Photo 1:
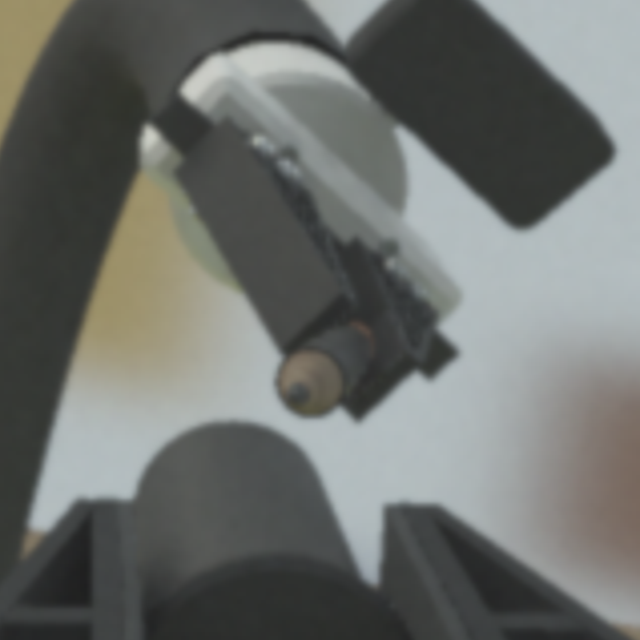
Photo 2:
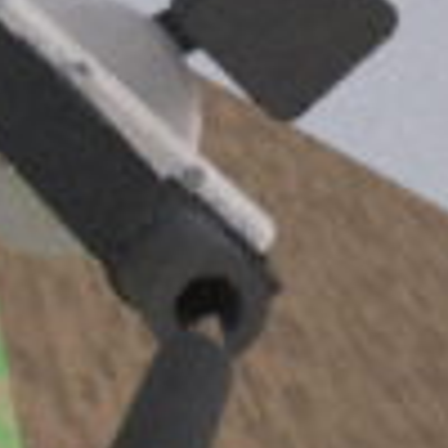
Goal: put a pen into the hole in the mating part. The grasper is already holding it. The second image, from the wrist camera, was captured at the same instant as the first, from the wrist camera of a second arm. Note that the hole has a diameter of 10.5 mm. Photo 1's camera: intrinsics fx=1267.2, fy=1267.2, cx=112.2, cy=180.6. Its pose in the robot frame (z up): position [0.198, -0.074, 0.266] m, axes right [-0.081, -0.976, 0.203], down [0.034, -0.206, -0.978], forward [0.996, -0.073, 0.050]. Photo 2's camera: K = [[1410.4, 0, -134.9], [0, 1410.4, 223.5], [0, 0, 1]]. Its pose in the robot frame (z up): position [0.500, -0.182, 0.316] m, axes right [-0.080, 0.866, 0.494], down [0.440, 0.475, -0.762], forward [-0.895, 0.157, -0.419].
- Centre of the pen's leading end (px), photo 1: [293, 398]
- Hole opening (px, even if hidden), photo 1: [229, 512]
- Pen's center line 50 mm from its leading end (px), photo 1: [328, 366]
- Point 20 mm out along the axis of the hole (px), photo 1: [210, 430]
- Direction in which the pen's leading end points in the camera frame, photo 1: [-0.25, -0.07, -0.97]
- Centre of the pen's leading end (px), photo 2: [213, 315]
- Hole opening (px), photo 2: [208, 308]
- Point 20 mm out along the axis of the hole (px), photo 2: [246, 354]
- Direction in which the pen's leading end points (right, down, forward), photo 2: [0.34, -0.24, 0.91]
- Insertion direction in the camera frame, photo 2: [-0.02, -0.25, 0.97]
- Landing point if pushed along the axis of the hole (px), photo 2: [167, 259]
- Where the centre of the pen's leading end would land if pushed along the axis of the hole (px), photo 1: [337, 499]
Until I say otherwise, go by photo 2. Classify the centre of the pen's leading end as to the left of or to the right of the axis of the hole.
Left
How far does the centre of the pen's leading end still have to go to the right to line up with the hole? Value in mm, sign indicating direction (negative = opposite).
6.5
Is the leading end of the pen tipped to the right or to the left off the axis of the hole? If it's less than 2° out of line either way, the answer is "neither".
Right
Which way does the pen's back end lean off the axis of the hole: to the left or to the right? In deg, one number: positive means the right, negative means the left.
-21
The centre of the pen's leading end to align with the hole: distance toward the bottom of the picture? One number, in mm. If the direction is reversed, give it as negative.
7.6
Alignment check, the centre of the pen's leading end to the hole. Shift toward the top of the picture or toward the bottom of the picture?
Down
